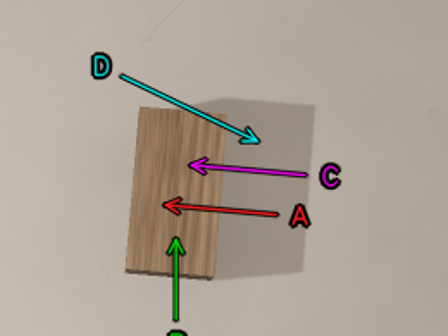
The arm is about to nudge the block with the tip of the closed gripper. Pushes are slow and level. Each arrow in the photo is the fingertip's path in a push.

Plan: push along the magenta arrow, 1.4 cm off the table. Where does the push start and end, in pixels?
From [305, 175] to [191, 165]

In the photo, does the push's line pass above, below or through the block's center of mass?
Above it

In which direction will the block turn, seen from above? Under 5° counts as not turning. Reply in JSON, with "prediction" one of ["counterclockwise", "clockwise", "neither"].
{"prediction": "counterclockwise"}
